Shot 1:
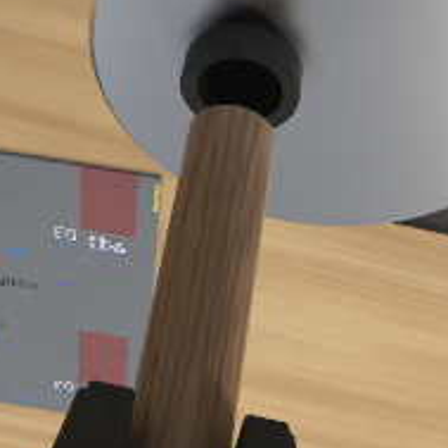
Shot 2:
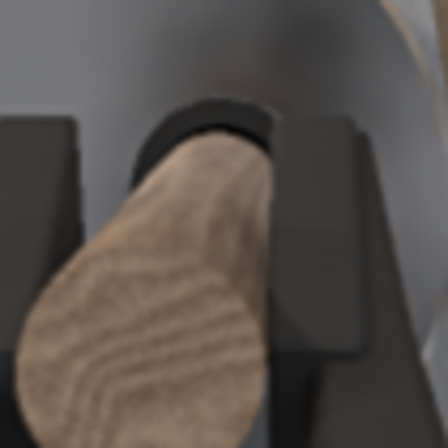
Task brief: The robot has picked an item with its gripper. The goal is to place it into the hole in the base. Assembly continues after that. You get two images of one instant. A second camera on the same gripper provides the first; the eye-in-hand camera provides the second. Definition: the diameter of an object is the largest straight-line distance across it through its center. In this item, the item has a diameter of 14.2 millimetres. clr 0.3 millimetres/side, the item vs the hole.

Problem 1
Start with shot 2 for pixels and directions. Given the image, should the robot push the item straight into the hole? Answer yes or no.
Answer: Yes. It's lined up and straight, so guide it straight in.
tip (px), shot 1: [231, 136]
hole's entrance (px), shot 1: [239, 90]
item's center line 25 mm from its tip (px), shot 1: [210, 258]
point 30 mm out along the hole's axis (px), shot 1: [215, 229]
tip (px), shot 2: [216, 201]
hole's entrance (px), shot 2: [220, 189]
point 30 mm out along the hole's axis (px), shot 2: [206, 220]
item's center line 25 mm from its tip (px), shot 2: [203, 229]
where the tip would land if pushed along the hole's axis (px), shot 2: [220, 191]
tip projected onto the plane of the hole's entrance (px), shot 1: [239, 90]
